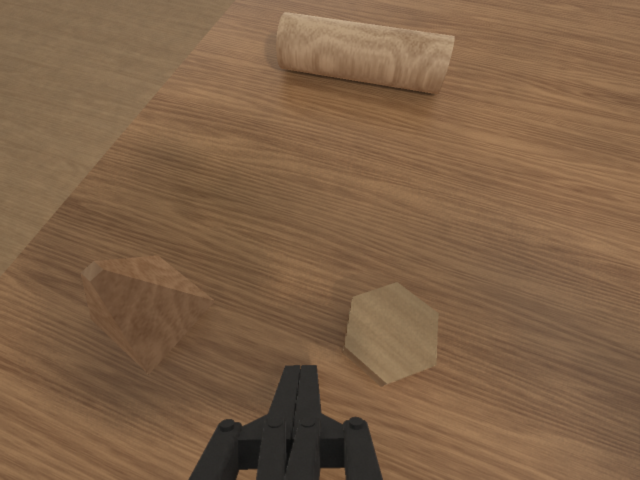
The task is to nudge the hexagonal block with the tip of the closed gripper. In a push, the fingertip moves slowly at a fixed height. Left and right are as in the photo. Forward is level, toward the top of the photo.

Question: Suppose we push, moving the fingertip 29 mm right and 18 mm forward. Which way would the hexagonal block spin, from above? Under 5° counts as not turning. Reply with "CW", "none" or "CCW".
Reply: CW
